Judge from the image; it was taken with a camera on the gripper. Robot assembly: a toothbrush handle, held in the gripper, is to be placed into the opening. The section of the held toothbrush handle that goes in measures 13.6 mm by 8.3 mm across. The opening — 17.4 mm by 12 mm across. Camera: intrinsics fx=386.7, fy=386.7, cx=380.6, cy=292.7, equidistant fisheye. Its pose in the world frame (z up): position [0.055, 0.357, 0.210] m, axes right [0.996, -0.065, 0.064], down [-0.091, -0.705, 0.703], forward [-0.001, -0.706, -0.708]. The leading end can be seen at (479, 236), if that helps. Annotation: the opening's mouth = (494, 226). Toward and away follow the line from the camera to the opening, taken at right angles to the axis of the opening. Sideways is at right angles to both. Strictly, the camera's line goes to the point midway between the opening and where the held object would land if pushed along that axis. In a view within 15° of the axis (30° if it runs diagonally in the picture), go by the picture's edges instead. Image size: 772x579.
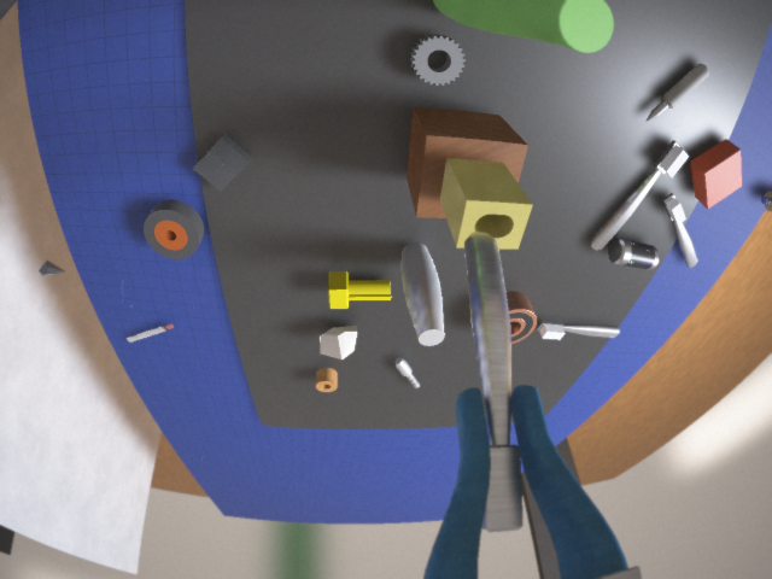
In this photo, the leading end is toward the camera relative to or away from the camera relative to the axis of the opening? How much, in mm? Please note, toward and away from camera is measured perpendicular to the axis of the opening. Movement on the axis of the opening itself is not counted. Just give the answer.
4.6 mm toward

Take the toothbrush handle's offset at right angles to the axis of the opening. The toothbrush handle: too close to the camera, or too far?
Too close

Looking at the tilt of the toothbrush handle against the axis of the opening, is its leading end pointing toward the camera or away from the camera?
Toward

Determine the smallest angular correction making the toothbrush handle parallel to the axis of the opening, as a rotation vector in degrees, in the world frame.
[-12, 7, 0]

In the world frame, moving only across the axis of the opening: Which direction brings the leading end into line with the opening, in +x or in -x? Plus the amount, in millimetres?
8.5 mm +x

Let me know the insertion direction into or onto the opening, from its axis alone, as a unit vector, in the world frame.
[0.00, 0.00, -1.00]

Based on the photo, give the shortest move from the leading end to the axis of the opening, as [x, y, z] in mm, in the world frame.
[8.5, -1.0, 0.0]

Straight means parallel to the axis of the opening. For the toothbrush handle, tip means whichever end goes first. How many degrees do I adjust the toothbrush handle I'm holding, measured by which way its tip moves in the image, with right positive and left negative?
-12°

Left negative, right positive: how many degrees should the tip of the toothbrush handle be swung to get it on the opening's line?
-12°

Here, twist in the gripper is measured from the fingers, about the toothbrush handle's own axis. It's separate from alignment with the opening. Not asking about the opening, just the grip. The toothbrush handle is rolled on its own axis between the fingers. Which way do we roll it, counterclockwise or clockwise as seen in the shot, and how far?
Counterclockwise, 5°

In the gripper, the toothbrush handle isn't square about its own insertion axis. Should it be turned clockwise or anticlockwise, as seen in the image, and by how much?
anticlockwise, 5°

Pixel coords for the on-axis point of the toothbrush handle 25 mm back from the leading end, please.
(487, 288)

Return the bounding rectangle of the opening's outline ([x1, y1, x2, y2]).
[474, 214, 513, 238]

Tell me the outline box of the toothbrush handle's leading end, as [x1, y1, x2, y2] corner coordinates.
[469, 231, 489, 240]

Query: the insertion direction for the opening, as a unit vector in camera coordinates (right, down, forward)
[-0.06, -0.70, 0.71]

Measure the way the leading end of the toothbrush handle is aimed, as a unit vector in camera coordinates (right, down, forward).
[0.04, -0.84, 0.54]

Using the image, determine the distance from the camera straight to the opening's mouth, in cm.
16.4 cm

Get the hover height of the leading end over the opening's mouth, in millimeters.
7.4

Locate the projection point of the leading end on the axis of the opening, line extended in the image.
(499, 236)

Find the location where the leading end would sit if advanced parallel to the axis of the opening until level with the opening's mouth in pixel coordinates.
(475, 225)
